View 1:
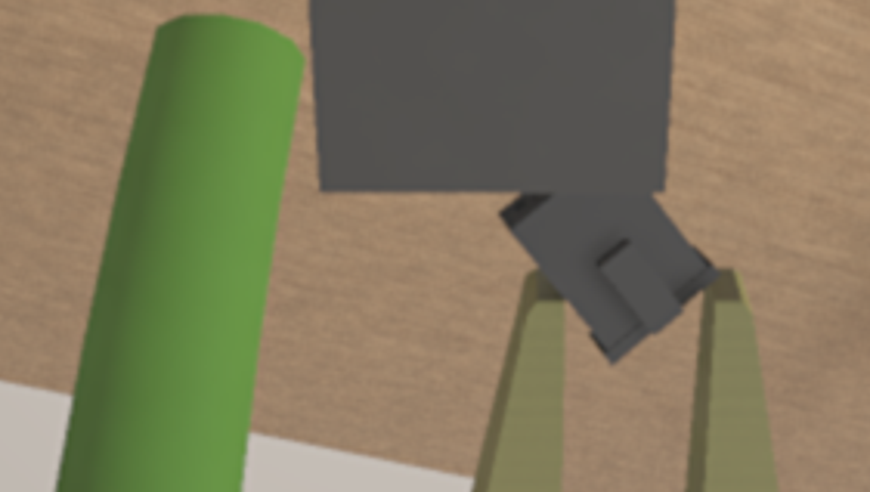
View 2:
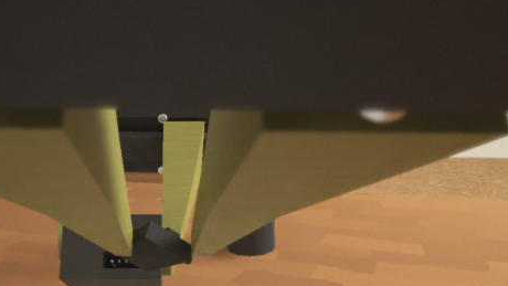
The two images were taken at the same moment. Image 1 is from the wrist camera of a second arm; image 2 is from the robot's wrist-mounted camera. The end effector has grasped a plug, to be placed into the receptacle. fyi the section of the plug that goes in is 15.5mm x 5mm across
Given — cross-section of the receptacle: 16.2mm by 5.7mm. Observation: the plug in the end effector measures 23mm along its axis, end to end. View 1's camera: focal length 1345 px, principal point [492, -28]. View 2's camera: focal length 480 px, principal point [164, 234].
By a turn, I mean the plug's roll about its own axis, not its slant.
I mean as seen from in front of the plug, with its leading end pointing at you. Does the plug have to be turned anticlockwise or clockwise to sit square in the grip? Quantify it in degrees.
Clockwise, 20°

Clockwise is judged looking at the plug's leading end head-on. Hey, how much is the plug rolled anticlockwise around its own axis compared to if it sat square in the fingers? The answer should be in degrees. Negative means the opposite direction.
20
